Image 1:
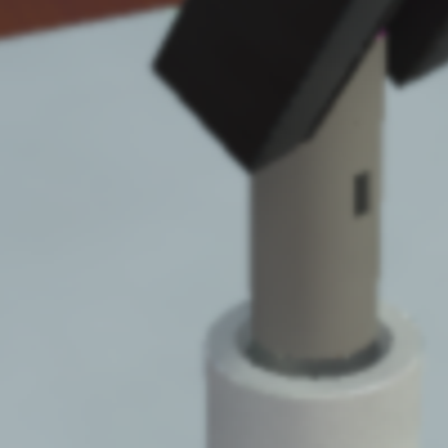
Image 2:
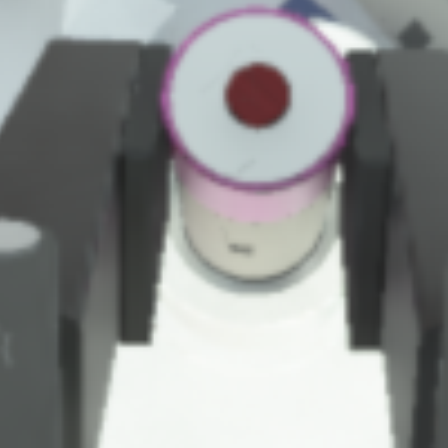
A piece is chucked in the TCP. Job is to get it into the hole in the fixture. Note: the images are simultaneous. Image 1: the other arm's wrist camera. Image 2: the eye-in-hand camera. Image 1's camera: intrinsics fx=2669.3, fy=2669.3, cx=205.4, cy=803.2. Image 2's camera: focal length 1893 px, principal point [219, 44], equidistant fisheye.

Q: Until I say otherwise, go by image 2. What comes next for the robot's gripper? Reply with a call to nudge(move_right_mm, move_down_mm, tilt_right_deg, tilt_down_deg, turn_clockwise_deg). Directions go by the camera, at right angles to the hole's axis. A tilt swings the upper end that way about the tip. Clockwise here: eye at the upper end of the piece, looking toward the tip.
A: nudge(0.0, 0.0, 0, 0, 0)
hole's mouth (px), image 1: [313, 339]
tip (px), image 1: [314, 330]
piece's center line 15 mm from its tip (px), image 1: [315, 207]
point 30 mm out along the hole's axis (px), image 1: [316, 85]
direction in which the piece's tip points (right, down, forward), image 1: [0.02, 0.77, 0.63]
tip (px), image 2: [253, 207]
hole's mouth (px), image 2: [253, 209]
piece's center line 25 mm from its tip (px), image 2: [255, 160]
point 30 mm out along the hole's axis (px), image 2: [255, 152]
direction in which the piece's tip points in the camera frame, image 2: [0.01, 0.25, 0.97]
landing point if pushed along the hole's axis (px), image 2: [253, 209]
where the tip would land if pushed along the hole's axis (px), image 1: [314, 339]
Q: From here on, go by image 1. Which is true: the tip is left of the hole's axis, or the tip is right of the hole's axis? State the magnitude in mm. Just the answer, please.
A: 0.0 mm
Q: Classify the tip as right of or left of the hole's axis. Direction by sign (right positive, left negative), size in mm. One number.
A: 0.0
